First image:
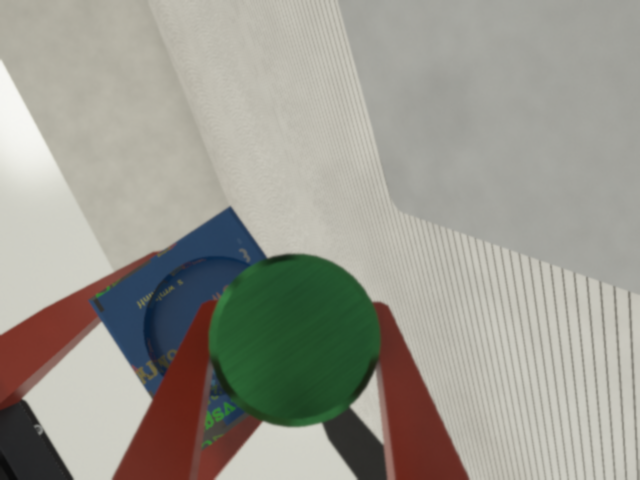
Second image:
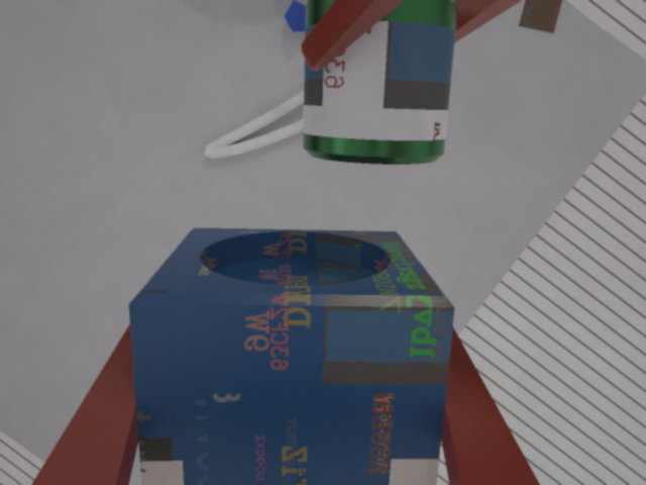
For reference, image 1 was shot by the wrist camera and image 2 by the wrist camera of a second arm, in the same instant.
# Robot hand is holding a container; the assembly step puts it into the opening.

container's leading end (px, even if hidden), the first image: [295, 339]
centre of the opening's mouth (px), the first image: [214, 324]
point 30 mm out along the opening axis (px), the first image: [198, 319]
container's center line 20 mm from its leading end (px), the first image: [295, 338]
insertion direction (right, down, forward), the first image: [-0.06, 0.20, 0.98]
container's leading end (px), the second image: [372, 157]
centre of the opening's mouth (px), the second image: [296, 253]
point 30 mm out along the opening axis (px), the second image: [298, 130]
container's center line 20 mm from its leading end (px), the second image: [376, 80]
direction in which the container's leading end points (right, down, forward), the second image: [-0.03, 0.96, 0.27]
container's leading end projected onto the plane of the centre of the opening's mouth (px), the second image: [368, 236]
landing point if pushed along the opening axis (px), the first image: [295, 340]

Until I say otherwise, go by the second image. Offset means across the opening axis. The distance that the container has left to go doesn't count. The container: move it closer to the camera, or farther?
Closer

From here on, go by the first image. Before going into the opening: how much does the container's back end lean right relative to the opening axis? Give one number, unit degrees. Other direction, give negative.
0
